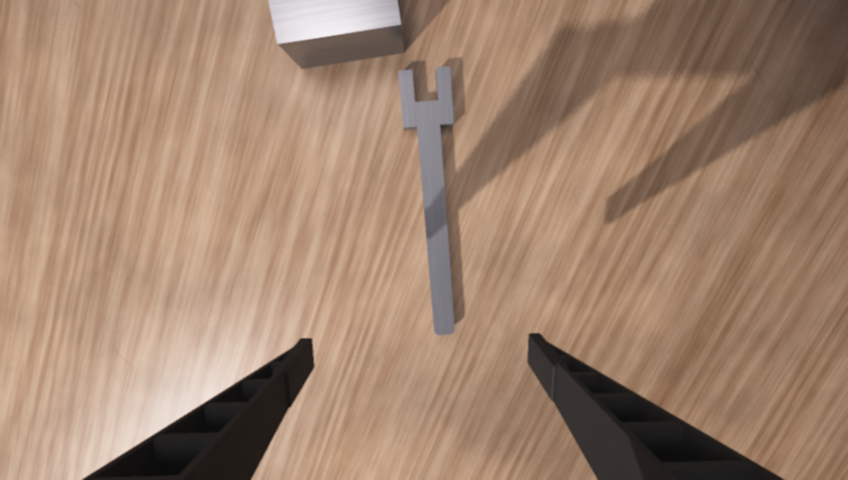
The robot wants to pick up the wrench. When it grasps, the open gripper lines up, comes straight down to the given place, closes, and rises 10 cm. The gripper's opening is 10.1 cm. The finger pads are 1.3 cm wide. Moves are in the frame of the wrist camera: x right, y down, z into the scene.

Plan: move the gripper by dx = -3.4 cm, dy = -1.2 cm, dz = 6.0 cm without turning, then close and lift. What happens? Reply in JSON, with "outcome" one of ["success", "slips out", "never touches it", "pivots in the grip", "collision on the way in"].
{"outcome": "collision on the way in"}

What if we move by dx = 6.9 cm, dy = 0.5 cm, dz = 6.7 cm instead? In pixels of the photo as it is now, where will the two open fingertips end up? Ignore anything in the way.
(449, 323) and (593, 320)

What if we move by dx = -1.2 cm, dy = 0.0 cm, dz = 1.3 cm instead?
(300, 343) and (496, 339)
